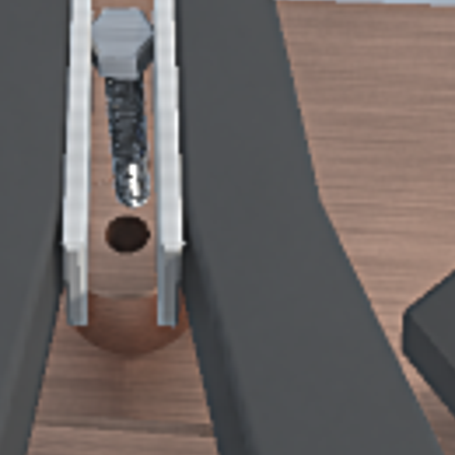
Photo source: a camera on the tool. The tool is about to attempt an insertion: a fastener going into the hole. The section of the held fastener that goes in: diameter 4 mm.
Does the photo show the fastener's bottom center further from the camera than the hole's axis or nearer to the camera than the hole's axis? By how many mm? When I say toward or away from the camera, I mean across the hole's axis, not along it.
1 mm nearer
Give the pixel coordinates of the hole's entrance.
(127, 234)
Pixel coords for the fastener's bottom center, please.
(132, 194)
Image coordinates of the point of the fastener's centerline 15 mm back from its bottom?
(126, 111)
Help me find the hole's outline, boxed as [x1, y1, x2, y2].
[104, 215, 150, 253]
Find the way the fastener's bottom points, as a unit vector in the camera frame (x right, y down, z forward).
[0.05, 0.63, 0.78]
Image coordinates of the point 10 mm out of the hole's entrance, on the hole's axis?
(123, 185)
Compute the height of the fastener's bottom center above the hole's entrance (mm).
9
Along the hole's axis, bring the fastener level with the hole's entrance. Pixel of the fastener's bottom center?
(136, 238)
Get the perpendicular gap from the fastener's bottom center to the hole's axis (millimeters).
1
